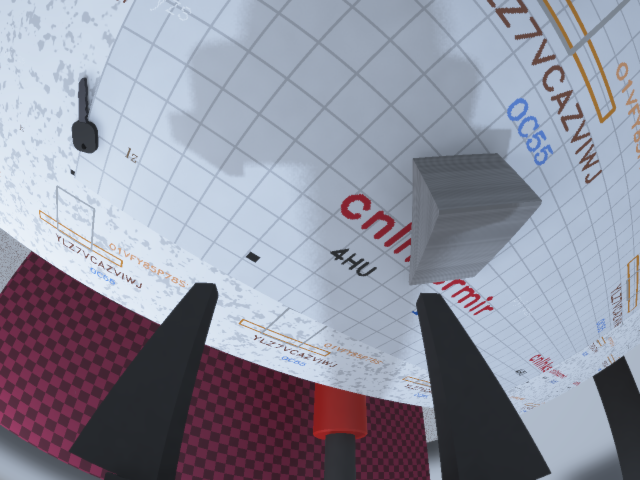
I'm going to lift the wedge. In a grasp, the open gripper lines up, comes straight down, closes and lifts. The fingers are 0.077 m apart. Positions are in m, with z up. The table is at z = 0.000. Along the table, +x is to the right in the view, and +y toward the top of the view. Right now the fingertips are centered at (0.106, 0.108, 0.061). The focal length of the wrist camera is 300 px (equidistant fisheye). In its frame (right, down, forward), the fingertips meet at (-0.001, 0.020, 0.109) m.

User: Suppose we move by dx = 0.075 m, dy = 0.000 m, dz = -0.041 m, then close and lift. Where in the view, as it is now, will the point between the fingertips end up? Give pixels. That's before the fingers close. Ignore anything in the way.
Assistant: (468, 231)

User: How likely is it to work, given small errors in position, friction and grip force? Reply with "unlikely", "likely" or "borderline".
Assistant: likely

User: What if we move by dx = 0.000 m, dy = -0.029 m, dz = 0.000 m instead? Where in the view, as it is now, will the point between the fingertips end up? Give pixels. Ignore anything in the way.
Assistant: (317, 335)

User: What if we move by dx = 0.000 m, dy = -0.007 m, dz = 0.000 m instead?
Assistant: (317, 306)

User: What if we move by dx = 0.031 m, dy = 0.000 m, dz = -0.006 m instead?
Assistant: (398, 284)

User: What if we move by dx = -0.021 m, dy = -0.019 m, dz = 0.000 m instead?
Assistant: (268, 321)

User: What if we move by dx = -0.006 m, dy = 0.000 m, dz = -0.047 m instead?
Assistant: (309, 219)

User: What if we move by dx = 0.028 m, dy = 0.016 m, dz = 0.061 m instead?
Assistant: (433, 456)

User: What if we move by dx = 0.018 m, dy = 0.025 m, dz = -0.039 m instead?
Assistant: (363, 182)

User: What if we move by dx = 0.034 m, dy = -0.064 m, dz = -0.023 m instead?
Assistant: (377, 333)
